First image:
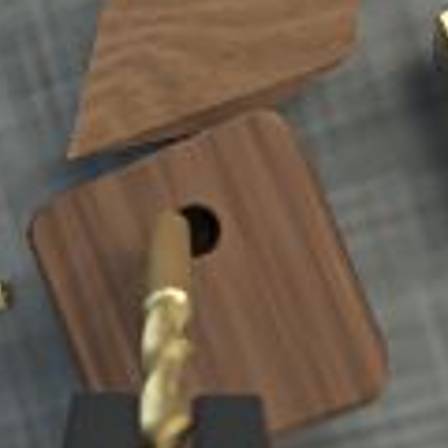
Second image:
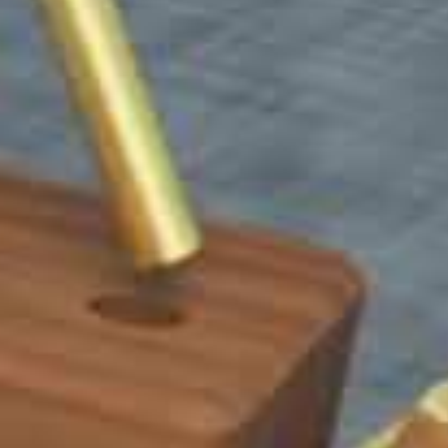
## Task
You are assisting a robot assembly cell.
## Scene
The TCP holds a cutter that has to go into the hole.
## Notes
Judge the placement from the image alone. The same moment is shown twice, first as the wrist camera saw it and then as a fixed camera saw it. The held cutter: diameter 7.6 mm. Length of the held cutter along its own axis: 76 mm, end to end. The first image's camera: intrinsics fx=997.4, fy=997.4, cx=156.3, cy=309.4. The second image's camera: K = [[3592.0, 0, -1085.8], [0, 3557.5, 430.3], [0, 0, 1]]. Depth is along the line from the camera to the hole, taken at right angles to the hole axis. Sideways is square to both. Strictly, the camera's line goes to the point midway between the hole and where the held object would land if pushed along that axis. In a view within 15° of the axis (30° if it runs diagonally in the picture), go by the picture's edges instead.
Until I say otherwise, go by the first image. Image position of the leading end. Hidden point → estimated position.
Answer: (168,229)
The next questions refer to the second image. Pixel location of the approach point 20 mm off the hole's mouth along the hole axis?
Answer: (170,134)
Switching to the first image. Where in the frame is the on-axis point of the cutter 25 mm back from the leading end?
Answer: (168,288)
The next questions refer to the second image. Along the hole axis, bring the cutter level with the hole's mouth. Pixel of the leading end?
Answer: (161,301)
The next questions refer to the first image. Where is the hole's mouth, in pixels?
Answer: (193,231)
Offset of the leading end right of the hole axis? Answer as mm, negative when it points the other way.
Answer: -3.7
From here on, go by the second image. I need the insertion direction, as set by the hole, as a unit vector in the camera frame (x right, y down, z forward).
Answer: [-0.02, 0.90, 0.44]
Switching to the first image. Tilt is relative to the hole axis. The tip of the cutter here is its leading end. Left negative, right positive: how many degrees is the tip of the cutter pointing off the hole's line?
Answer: -11°
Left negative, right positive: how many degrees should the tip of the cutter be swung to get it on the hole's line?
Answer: 11°
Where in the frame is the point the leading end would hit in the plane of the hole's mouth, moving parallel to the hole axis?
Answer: (174,230)
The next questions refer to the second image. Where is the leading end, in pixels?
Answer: (169,260)
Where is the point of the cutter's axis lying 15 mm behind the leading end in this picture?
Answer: (122,132)
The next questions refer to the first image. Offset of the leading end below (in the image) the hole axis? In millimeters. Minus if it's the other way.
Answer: -0.2
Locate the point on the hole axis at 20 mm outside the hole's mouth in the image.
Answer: (170,223)
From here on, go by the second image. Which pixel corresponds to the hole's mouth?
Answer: (137,307)
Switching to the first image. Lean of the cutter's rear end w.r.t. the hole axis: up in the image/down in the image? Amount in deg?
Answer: 26° down
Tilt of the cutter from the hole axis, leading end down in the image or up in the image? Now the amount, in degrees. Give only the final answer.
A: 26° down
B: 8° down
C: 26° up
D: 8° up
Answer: C
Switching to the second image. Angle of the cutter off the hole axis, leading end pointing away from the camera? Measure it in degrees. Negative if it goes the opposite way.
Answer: -7
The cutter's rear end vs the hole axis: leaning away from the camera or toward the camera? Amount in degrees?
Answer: 7° away
